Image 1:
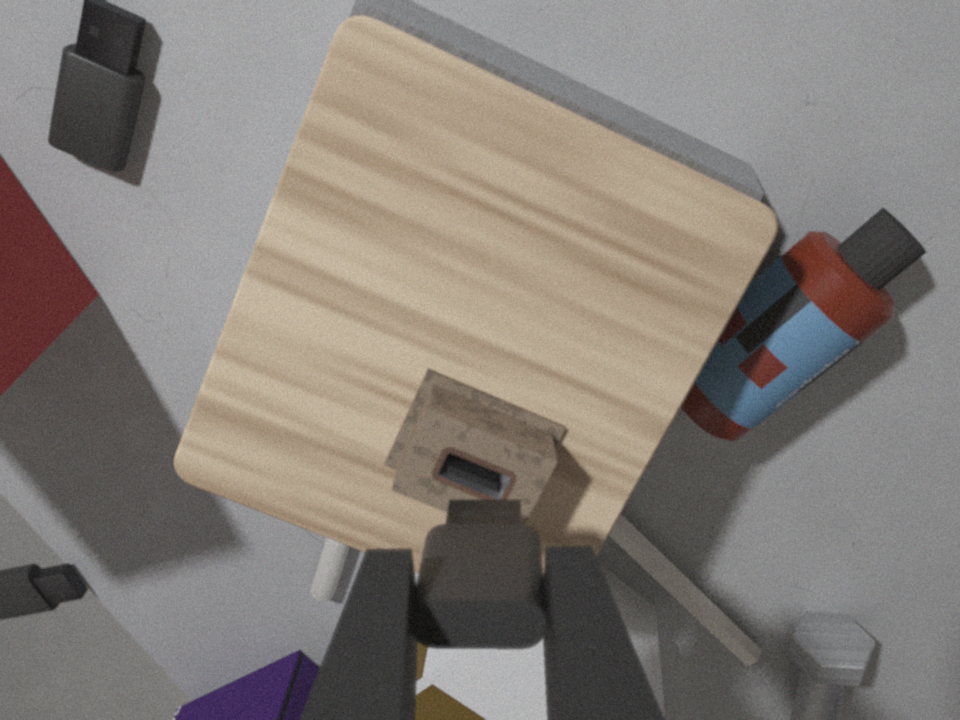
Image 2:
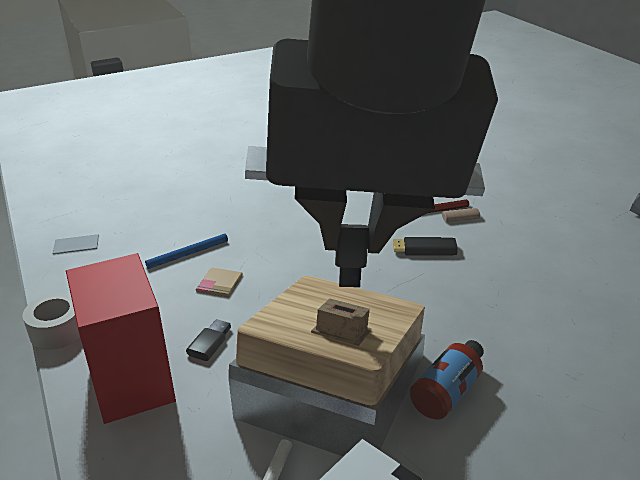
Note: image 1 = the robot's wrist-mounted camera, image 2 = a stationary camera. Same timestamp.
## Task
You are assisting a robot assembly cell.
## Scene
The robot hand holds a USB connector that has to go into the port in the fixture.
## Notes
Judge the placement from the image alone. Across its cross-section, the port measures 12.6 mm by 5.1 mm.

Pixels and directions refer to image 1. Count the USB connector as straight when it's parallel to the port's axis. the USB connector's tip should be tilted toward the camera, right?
yes

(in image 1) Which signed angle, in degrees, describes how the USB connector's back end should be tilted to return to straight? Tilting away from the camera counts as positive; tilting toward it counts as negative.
+4°

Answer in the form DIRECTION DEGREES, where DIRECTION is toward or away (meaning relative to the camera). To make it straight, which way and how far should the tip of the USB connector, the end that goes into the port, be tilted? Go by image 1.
toward 4

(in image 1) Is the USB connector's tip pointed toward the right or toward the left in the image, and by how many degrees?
Toward the right, 2°

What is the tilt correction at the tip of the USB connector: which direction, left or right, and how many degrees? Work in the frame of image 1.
Left, 2°

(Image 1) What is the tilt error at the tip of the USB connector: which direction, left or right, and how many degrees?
Right, 2°

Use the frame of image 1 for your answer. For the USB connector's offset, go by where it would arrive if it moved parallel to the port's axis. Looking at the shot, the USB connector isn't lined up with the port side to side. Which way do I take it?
Left

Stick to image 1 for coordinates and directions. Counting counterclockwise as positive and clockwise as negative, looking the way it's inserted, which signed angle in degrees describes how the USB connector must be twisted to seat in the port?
-25°

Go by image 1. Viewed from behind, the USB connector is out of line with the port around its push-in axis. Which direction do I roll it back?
Clockwise

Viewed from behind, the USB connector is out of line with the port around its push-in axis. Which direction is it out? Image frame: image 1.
Counterclockwise
